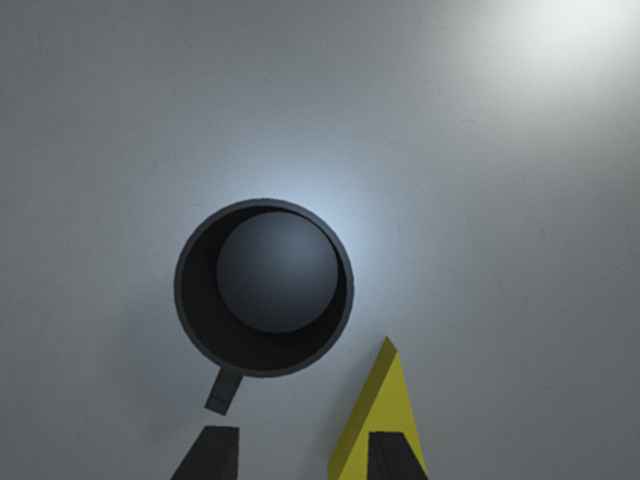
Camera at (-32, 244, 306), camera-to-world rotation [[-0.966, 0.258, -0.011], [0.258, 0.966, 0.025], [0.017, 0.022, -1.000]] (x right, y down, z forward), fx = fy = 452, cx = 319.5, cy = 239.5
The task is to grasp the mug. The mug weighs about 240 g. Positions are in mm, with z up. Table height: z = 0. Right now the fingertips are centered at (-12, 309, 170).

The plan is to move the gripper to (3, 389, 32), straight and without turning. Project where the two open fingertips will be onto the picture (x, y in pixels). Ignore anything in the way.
(286, 473) and (350, 475)

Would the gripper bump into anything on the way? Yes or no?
Yes

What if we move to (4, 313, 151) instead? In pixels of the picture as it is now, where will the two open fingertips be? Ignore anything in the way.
(205, 448) and (318, 452)

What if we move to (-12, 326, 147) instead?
(262, 467) and (372, 471)

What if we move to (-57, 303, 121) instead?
(361, 352) and (455, 355)

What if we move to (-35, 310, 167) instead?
(313, 431) and (438, 435)

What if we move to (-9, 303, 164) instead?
(229, 428) and (352, 432)
